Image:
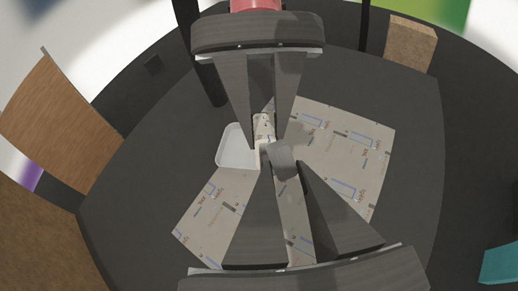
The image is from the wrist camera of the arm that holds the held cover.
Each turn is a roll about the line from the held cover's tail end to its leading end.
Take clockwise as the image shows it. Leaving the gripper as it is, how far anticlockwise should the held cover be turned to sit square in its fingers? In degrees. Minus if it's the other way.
-23
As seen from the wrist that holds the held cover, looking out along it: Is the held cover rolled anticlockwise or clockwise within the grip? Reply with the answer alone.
Anticlockwise
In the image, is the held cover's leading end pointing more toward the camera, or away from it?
Away
